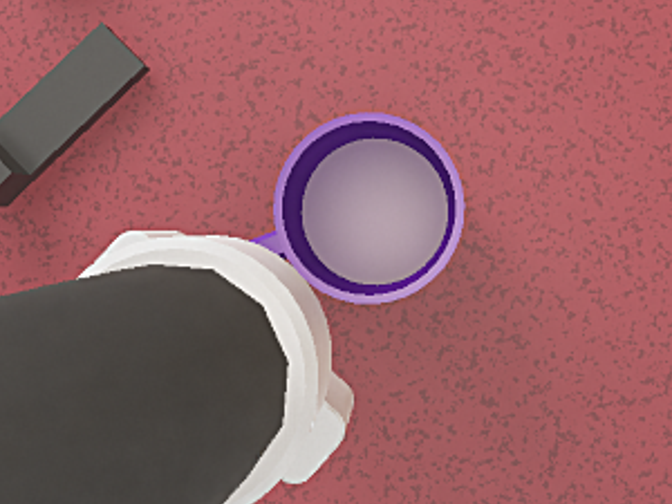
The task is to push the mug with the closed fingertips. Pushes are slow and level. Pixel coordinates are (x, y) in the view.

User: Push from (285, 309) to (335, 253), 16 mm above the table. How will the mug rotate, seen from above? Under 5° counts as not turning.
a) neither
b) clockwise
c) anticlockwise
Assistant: a
